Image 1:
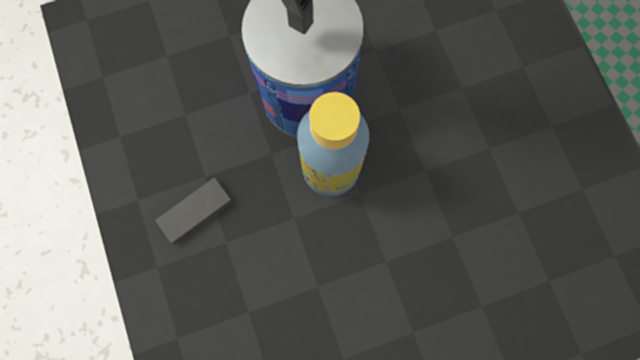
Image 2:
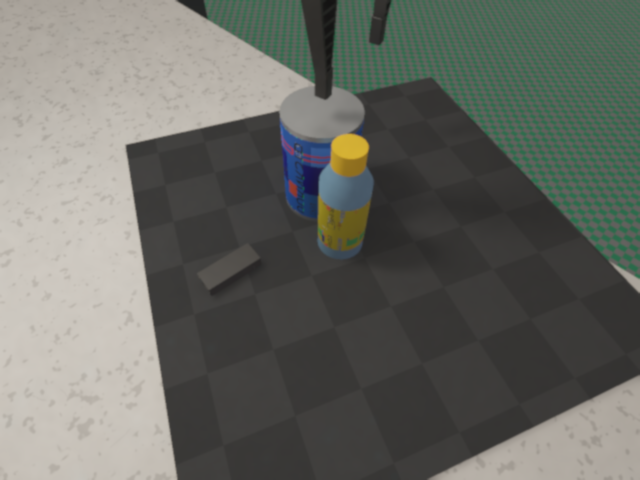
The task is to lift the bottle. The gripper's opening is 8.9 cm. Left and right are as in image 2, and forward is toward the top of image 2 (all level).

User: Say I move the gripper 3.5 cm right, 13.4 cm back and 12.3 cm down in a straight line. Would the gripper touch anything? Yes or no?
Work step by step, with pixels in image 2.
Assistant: Path of the gripper's tip: [351, 66] to [383, 269]
Height above the table: 13.1 cm to 0.8 cm
After 3.3 cm, a finger hits the can at [322, 136].
Answer: Yes
